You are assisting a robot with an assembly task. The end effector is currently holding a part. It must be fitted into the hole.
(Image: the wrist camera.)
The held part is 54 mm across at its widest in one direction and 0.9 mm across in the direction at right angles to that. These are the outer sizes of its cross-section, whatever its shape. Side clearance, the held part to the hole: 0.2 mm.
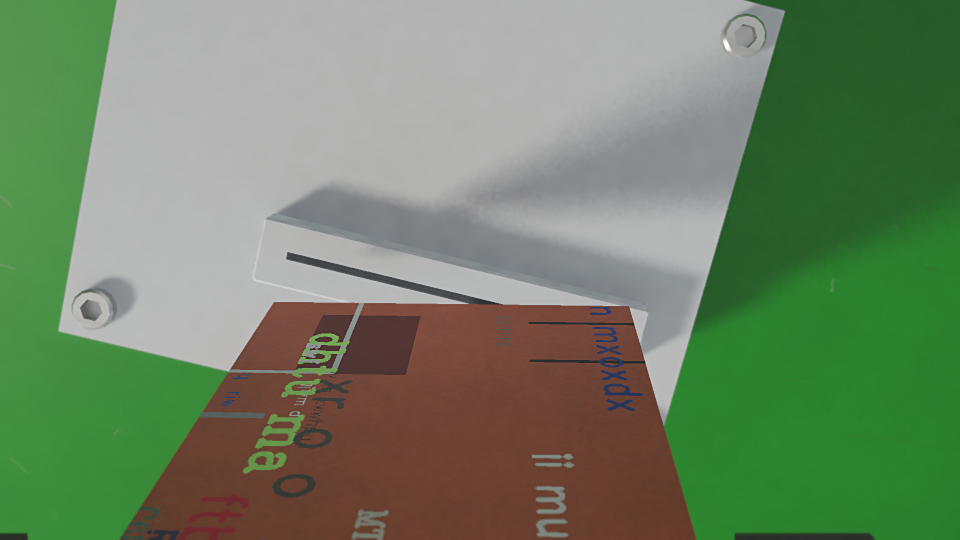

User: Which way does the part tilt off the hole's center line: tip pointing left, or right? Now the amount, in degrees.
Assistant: Right, 2°

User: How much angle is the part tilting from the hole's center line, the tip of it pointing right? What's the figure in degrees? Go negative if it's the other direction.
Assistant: 2

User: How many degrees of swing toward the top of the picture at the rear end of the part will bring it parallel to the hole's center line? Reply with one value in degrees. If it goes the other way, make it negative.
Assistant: 11

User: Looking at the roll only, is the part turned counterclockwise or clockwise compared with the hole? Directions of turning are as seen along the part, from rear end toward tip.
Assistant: Counterclockwise

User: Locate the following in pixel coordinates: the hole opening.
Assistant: (451, 295)

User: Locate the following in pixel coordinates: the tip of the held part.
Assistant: (450, 306)

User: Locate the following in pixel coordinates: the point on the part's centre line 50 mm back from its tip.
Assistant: (414, 505)

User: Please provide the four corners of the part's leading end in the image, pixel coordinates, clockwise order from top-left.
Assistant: (283, 301), (619, 305), (619, 310), (283, 306)

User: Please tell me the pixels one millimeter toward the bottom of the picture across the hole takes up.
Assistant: 6.1

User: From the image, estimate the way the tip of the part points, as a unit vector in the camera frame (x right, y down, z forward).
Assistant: [0.04, -0.35, 0.94]

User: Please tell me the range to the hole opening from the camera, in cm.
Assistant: 14.4 cm

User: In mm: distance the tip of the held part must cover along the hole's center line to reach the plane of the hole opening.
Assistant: Can't tell exactly when looking along the axis: about 6 to 21 mm. A side view would settle it.

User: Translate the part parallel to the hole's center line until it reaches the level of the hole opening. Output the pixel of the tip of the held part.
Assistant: (452, 295)
